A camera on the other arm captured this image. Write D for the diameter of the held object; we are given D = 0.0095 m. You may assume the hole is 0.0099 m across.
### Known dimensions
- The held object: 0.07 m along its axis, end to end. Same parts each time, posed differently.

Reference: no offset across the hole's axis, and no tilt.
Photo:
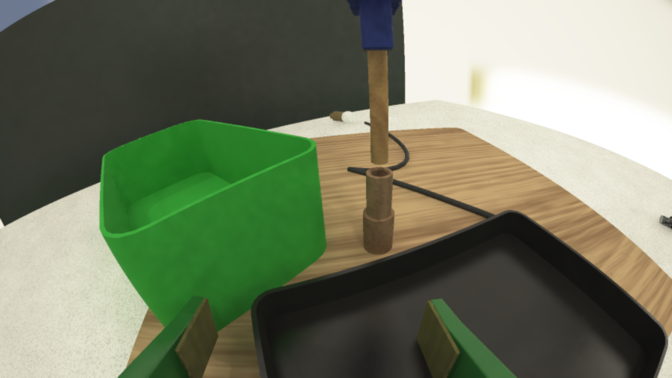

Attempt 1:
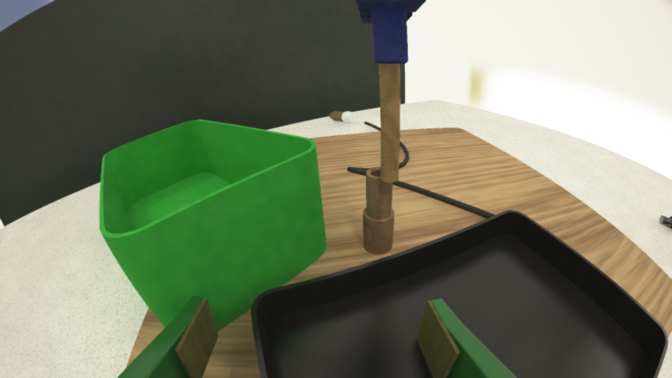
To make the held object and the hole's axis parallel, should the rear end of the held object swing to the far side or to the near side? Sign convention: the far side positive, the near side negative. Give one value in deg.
0
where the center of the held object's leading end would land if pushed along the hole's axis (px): (389, 178)
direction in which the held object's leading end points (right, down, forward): [0.07, 0.88, 0.47]

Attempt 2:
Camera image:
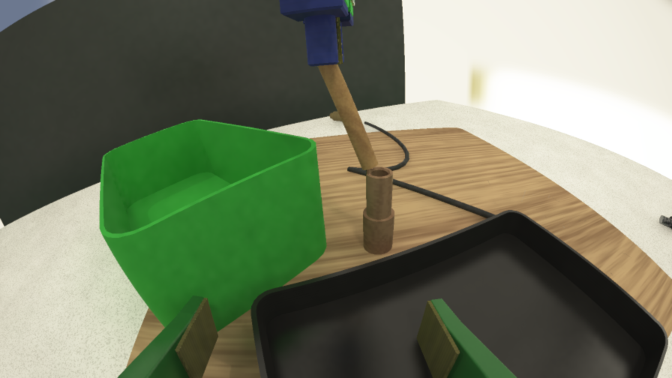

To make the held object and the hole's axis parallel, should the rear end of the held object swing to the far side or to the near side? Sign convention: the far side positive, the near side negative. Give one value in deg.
-2
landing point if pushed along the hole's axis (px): (370, 172)
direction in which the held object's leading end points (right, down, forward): [0.39, 0.84, 0.37]

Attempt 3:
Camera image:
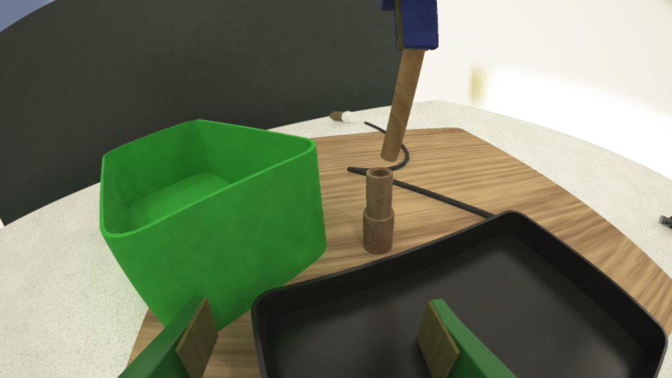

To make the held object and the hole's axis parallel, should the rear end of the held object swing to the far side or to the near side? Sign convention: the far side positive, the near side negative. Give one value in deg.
13
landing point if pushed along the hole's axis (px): (388, 171)
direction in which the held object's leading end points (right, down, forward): [-0.09, 0.73, 0.68]

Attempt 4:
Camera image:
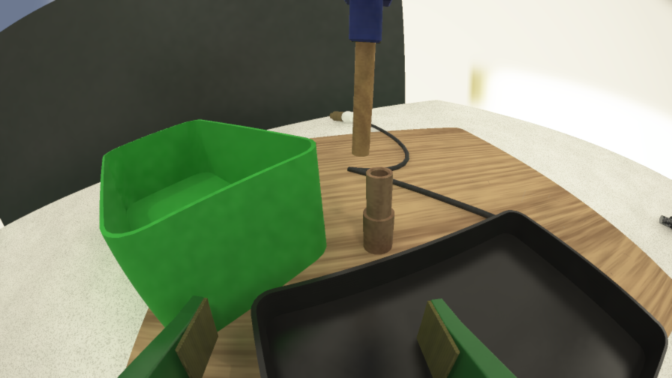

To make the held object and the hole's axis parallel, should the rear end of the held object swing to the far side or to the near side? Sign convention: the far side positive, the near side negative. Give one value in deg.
3
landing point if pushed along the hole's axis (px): (360, 171)
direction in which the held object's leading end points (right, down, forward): [-0.01, 0.85, 0.52]

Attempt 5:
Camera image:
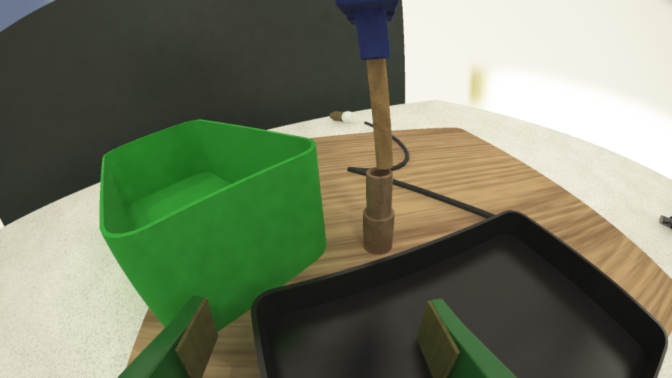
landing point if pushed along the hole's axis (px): (384, 169)
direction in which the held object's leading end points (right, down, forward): [0.13, 0.88, 0.46]
